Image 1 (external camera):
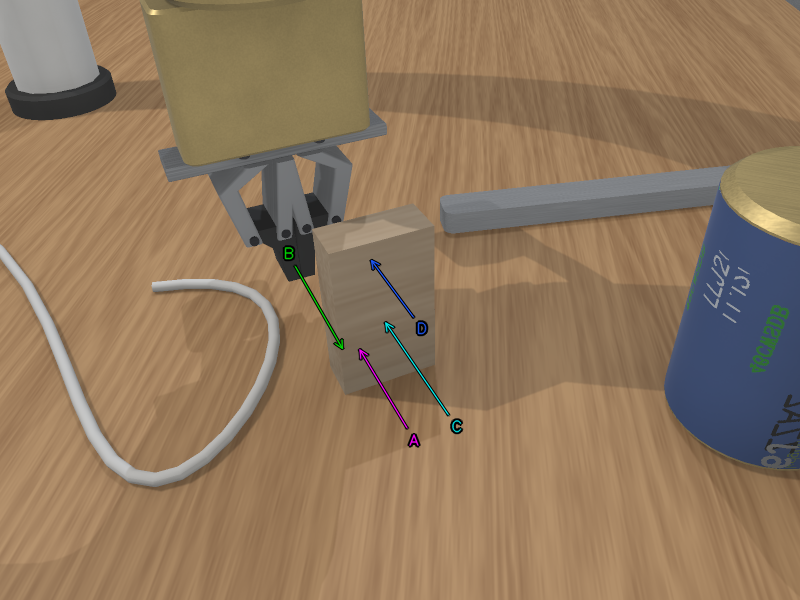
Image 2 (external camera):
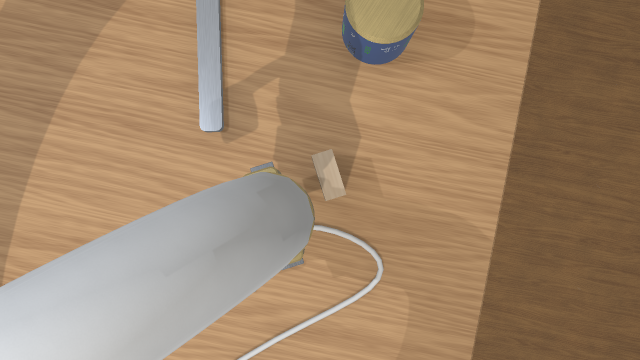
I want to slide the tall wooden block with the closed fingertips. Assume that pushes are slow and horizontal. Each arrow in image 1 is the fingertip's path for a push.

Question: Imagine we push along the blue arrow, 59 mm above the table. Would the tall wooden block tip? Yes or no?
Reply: Yes

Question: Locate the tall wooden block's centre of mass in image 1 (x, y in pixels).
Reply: (378, 302)
